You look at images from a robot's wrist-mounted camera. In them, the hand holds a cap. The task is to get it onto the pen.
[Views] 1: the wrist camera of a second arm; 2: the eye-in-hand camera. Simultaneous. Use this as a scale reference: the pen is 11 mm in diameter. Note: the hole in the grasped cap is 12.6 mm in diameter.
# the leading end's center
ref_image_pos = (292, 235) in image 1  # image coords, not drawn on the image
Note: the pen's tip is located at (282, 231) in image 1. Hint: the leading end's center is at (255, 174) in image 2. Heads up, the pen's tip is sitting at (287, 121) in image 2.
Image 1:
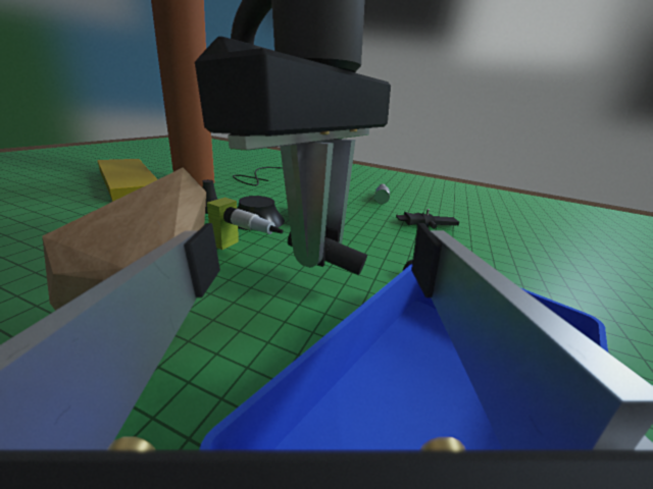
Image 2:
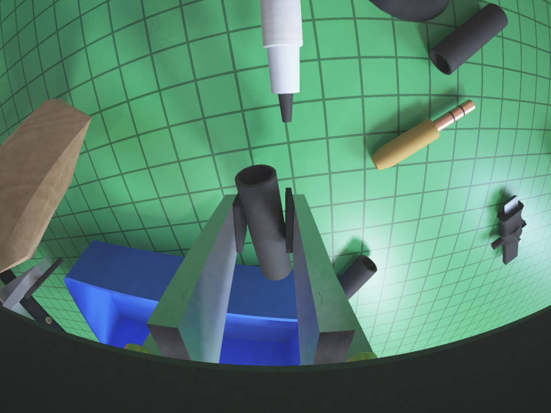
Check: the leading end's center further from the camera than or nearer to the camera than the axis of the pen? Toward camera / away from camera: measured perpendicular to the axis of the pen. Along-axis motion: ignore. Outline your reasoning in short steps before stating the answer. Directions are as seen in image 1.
Image 1: leading end at (292, 235), pen at (282, 231)
Image 2: leading end at (255, 174), pen at (287, 121)
Let g be the gap along the axis, d the offset away from image 1's camera, and s the offset downward in image 1
s ≈ 0.1 mm
In image 1 it looks 7.5 mm out along the axis: 0.86 g + 0.51 d = 7.5
In image 2 it looks -12.2 mm across the axis (right is positive): 0.85 d - 0.52 s = -12.2
Solving: g = 17.2 mm, d = -14.3 mm
=> Nearer
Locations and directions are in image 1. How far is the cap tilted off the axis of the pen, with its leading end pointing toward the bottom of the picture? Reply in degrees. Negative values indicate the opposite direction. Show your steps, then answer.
Leading end at (292, 235)
50 mm back along its center line: (357, 262)
If it were straight, that would be at (357, 256)
The difference has a component of 6.0 px toward the bottom of the picture
At about 1.52 px/mm, that's 6.0 / 1.52 = 3.9 mm
Its back end leans asin(3.9 / 50) = 4° that way, so its leading end points toward the top of the picture
=> -4
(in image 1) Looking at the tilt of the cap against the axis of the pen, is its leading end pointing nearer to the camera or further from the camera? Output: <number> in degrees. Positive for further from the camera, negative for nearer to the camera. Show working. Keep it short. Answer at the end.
If it were straight, the cap would be seen about 61° from end-on
It's seen about 69° from end-on
Its back end leans 69 - 61 = 8° further from the camera, so its leading end points nearer to the camera
=> -8
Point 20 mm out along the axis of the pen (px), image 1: (304, 239)
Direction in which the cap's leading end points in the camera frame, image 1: [-0.90, -0.37, 0.24]
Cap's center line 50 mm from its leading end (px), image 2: (275, 263)
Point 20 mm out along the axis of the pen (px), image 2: (289, 172)
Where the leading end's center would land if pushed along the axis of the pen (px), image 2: (250, 128)
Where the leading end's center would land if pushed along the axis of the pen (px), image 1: (272, 228)
